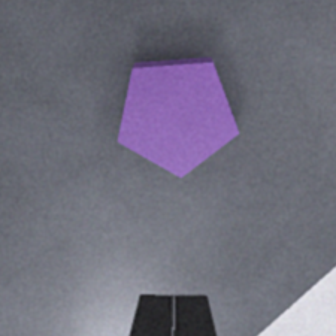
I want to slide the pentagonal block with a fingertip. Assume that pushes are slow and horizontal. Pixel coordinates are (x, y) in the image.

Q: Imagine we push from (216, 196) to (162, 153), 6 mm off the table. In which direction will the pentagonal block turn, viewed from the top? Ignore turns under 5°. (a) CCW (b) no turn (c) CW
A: c
